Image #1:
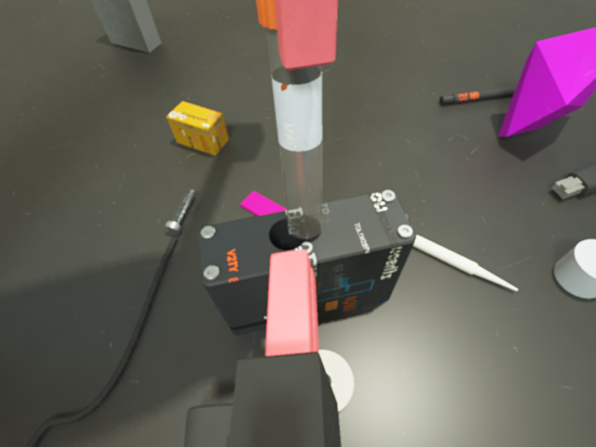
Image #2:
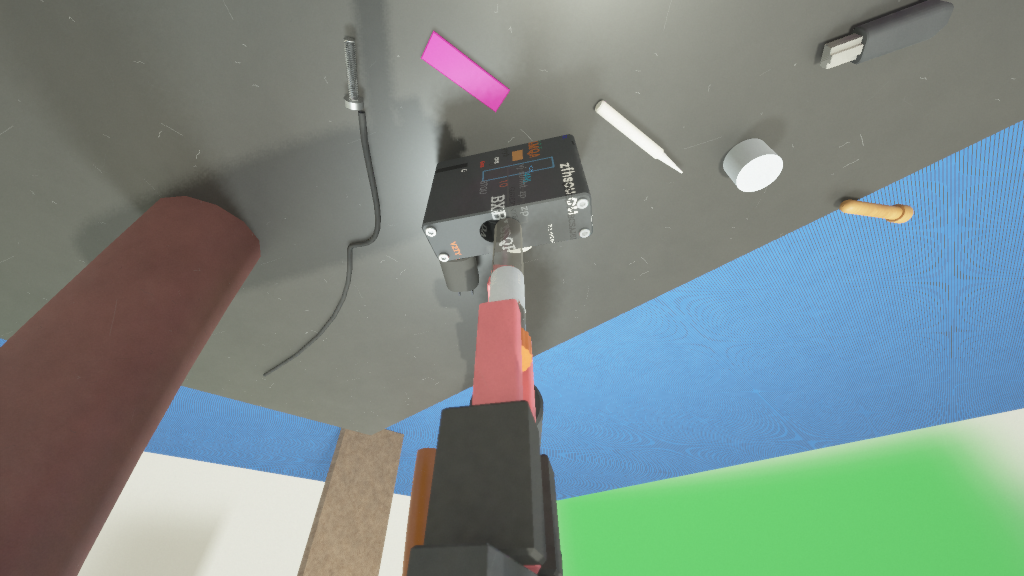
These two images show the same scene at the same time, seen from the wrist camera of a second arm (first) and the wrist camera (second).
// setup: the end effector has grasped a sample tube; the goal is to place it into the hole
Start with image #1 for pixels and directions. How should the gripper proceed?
Swing the sample tube's tail end 9.4° toward the viewer, pivoting on its leading end. Move the sample tube 9 mm to the left and 2 mm toward the viewer. Then push it straight in.
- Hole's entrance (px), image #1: [287, 234]
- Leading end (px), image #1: [305, 227]
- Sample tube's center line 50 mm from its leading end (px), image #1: [300, 136]
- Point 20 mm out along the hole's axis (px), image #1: [285, 208]
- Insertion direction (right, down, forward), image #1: [0.04, 0.57, 0.82]
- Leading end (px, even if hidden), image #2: [508, 229]
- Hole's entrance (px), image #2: [494, 231]
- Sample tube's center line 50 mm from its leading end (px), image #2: [507, 280]
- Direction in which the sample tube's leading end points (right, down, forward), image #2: [0.00, -0.63, 0.77]
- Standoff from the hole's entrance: 1 mm
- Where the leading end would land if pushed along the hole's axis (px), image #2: [508, 227]
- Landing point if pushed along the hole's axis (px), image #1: [305, 229]
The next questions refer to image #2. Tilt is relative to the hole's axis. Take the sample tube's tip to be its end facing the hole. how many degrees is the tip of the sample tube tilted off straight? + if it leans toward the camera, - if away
-9.3°
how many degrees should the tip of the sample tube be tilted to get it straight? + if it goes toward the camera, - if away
+9.3°
